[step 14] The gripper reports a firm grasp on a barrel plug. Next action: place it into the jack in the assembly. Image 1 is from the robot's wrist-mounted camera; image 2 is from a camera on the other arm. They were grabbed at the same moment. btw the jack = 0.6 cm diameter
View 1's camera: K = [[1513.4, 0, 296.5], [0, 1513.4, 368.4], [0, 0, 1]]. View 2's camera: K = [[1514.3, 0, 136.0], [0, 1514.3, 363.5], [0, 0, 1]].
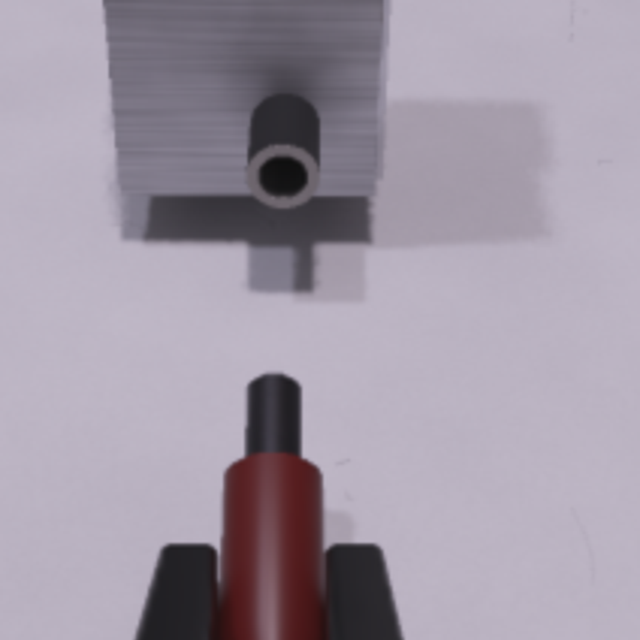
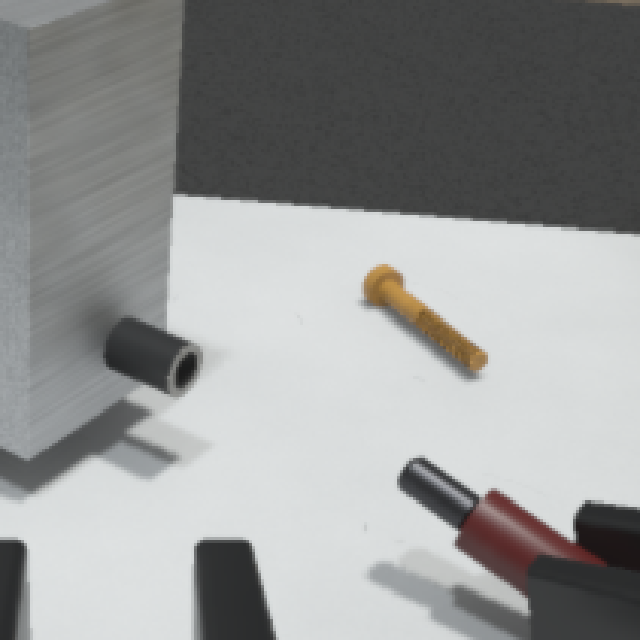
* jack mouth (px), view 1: (283, 176)
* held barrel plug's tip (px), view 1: (274, 383)
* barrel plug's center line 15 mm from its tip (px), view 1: (272, 516)
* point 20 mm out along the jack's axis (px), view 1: (278, 277)
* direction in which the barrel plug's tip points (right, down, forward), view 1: [0.00, -0.81, 0.58]
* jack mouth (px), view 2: (185, 370)
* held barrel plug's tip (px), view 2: (405, 469)
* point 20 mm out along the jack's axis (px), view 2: (300, 420)
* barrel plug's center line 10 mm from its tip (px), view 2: (467, 512)
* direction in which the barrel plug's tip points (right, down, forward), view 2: [-0.76, -0.55, 0.35]
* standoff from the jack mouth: 36.9 mm
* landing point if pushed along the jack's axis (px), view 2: (185, 374)
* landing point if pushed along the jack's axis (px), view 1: (282, 181)
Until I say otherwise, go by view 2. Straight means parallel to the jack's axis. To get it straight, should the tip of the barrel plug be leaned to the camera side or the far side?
Lean it 10° to the far side.
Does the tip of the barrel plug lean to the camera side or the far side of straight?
It leans to the camera side, by 10°.
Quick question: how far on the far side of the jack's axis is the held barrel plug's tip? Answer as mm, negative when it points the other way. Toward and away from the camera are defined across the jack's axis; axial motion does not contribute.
0.3
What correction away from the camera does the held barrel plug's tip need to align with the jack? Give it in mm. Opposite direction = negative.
-0.3
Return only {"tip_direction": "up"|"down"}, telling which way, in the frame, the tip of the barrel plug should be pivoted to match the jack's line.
{"tip_direction": "down"}
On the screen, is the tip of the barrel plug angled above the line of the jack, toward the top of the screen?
Yes
